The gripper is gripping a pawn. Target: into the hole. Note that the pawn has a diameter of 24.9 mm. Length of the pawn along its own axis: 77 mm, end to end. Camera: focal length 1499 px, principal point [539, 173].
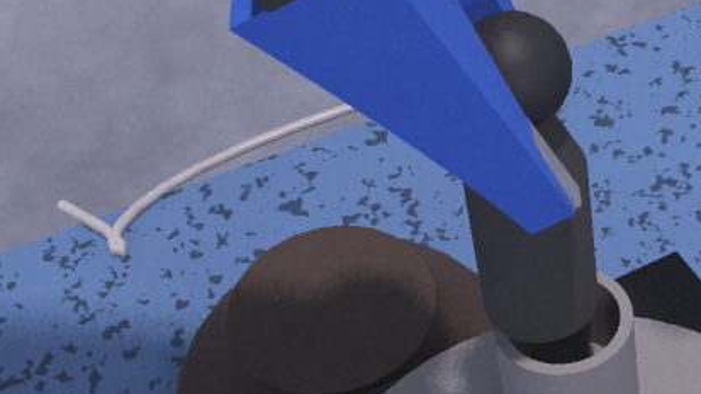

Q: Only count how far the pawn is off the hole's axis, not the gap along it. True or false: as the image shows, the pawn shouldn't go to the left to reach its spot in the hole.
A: True
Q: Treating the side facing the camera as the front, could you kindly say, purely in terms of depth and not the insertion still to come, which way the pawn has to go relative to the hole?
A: Toward the front
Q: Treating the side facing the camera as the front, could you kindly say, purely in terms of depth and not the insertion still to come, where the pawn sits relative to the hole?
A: Behind it
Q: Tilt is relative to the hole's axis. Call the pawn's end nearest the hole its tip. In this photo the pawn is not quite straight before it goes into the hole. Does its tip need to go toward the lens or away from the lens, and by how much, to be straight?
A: Toward the lens, 2.1°
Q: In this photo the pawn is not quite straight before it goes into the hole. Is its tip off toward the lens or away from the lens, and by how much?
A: Away from the lens, 2.1°
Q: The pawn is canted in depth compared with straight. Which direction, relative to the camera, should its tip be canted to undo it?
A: Toward the camera
